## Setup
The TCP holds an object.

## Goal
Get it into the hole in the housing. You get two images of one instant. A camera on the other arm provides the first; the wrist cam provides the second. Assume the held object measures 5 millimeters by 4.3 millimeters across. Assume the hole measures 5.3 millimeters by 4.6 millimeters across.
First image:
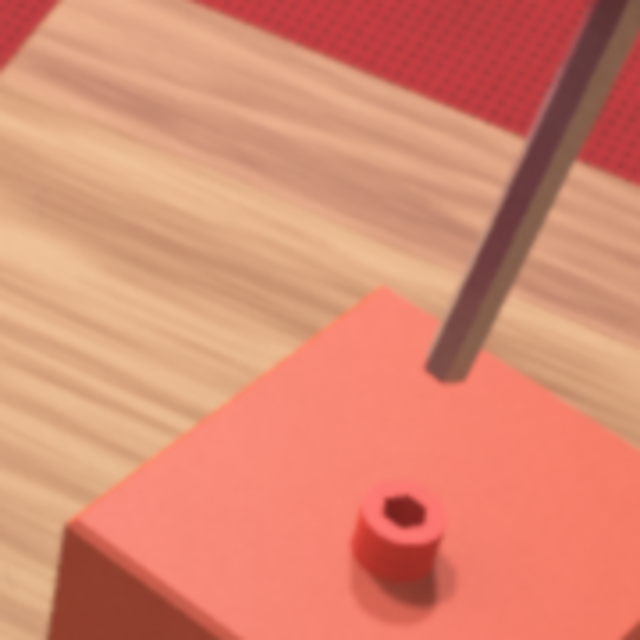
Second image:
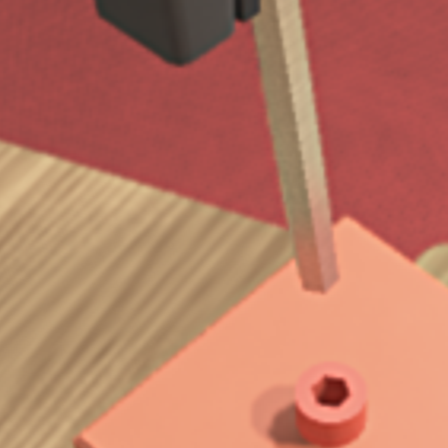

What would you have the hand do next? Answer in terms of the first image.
Tilt the object's tail end 7 degrees to the left and 3 degrees further from the camera, pivoting on its tip. Shift the object 2 mm further from the camera. Then slide it straight in.
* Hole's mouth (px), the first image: (404,511)
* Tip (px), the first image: (444,369)
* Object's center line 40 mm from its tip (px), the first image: (594,57)
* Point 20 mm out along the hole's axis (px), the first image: (447,371)
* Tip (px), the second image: (318,278)
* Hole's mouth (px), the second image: (331,391)
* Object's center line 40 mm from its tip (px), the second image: (277,36)
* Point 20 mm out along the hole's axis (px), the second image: (331,292)
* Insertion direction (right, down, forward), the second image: [0.00, 0.57, 0.82]
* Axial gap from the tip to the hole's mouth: 22 mm
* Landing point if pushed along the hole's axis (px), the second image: (319,386)
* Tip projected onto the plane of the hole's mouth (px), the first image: (398,521)
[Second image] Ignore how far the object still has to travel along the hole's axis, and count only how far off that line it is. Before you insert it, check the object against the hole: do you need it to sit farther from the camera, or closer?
Closer
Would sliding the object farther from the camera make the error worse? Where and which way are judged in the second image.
Yes
